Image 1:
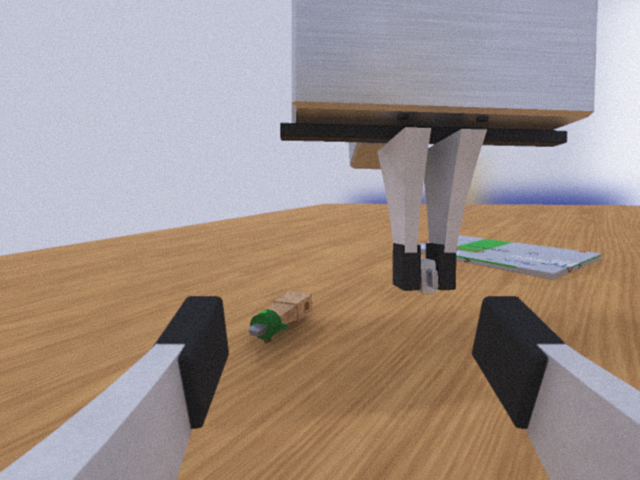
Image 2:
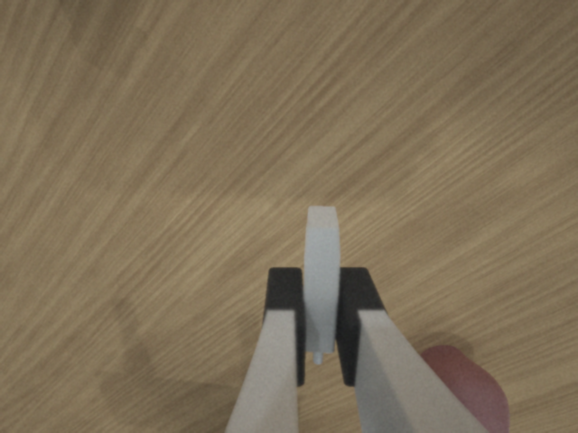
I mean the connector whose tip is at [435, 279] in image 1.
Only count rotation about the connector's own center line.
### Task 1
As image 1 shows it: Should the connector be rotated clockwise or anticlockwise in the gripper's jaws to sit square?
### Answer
clockwise

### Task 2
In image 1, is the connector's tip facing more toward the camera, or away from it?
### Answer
toward

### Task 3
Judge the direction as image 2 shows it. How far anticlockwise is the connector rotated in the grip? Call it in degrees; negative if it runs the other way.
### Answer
-4.4
